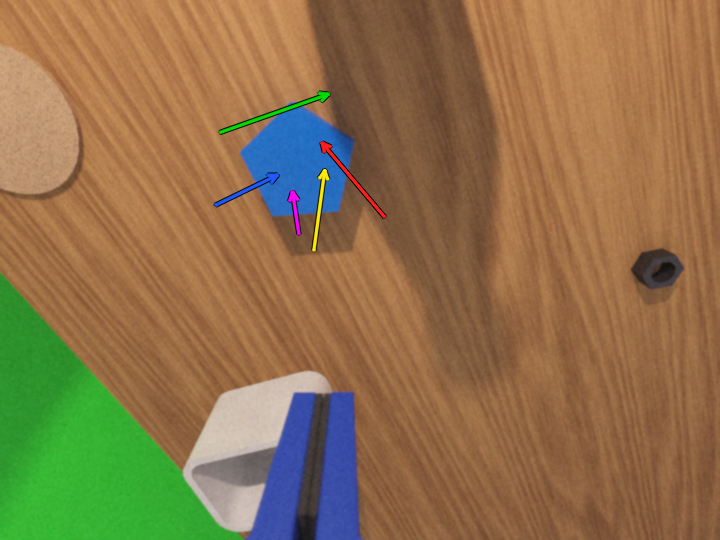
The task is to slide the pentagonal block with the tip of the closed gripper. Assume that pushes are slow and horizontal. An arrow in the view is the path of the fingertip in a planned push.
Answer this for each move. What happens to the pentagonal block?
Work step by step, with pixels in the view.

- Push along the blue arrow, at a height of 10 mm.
Center of mass: [302, 164]
Path: [215, 204] to [277, 175]
The line of the push goes through the center of mass.
That leaves almost no lever to turn it.
Answer: It slides along with almost no turn.
